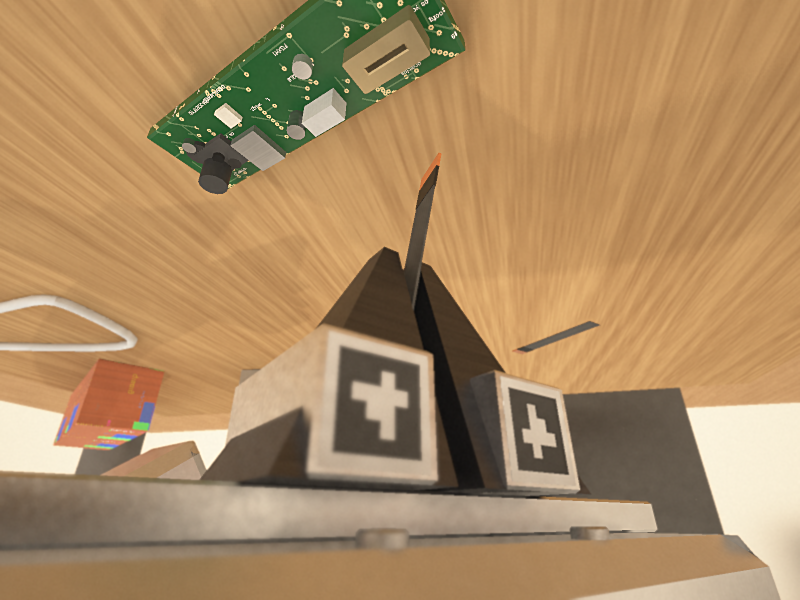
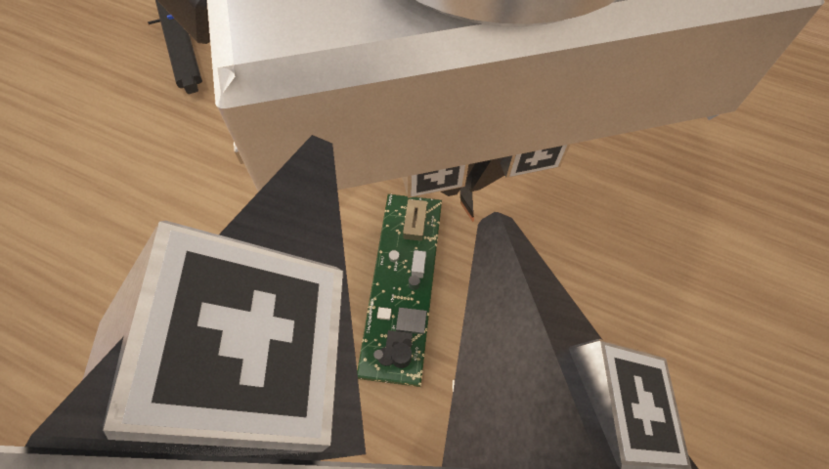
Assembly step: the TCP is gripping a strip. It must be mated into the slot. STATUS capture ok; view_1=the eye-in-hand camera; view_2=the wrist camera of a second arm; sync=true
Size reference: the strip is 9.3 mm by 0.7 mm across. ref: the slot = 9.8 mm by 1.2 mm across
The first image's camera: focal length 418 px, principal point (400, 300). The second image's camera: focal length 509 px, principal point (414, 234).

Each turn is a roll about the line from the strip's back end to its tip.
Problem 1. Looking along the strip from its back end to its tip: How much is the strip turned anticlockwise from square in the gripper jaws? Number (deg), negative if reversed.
+15
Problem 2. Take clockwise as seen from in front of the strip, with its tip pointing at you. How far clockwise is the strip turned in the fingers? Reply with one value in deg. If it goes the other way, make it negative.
+15
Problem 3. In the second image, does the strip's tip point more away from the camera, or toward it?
Away
